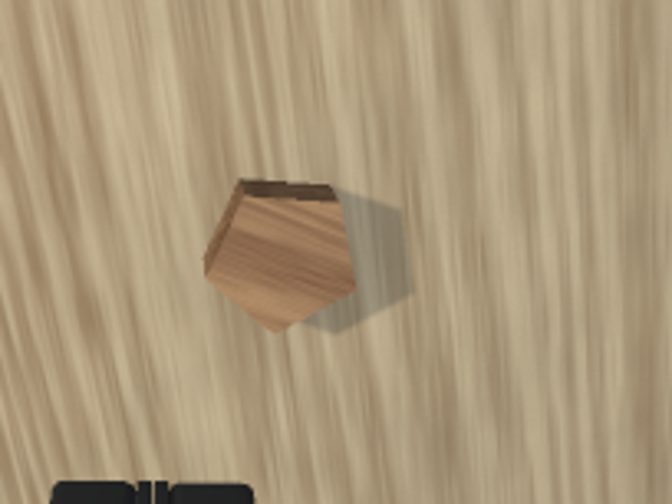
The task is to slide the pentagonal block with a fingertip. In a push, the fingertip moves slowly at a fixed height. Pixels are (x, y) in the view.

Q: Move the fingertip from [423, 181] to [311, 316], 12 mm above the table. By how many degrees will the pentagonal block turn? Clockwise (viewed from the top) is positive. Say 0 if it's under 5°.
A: 36

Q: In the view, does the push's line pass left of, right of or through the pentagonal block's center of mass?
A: Right of it

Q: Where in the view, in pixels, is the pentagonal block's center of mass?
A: [280, 250]

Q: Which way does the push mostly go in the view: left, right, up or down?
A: down
